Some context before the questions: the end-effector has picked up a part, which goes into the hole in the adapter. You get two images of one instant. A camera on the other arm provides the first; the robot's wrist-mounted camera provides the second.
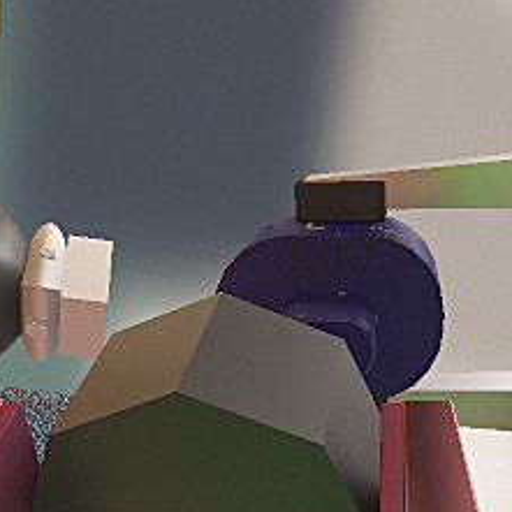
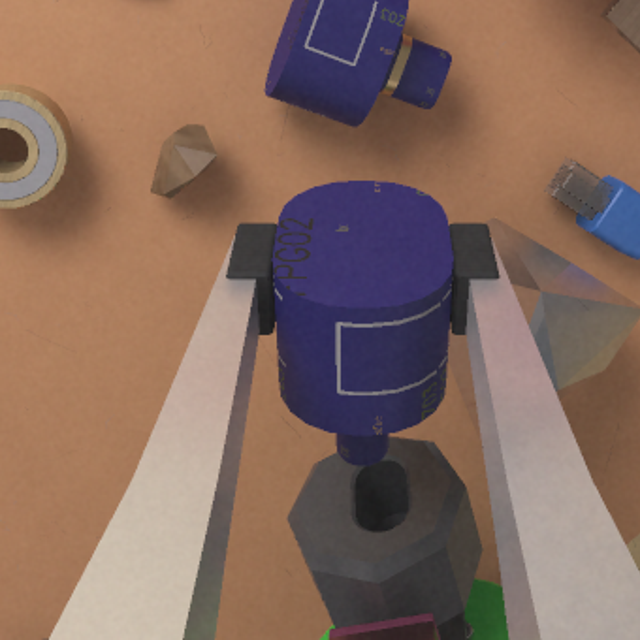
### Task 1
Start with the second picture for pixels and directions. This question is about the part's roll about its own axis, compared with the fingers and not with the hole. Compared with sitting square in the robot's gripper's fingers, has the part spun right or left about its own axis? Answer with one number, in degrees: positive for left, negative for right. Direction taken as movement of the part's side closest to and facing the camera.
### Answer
0
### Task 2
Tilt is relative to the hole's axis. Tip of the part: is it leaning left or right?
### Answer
Left.
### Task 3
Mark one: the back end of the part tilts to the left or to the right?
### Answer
right
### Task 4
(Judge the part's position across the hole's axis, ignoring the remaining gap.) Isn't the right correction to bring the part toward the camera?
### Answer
No
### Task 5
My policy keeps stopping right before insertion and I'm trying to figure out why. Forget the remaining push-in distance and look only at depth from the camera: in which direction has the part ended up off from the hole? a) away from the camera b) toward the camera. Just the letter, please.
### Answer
b
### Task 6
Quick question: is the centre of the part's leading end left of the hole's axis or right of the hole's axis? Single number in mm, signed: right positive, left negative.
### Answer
0
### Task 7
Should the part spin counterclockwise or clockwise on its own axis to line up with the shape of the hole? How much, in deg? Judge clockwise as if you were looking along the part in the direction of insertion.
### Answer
1° counterclockwise
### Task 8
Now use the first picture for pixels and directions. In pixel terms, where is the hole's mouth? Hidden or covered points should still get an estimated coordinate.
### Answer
[241, 432]
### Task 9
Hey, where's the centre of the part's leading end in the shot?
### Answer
[320, 351]
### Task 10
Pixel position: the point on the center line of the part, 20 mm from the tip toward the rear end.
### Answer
[329, 317]
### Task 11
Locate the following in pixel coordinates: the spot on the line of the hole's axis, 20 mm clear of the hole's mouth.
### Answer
[267, 351]
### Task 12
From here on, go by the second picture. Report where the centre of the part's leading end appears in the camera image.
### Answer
[362, 434]
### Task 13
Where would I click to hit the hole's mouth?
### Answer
[380, 492]
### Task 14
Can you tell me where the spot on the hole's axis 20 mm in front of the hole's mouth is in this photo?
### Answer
[356, 421]
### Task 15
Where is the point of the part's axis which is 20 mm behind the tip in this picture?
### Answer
[362, 346]
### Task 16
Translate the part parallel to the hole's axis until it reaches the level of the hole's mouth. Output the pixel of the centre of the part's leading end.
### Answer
[390, 519]
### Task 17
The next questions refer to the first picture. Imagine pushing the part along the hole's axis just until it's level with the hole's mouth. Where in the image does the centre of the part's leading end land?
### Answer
[297, 446]
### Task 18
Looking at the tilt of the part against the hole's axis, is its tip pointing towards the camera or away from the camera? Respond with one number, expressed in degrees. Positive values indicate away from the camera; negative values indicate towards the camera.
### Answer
-14
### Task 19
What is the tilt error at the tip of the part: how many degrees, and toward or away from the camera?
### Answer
14° toward the camera
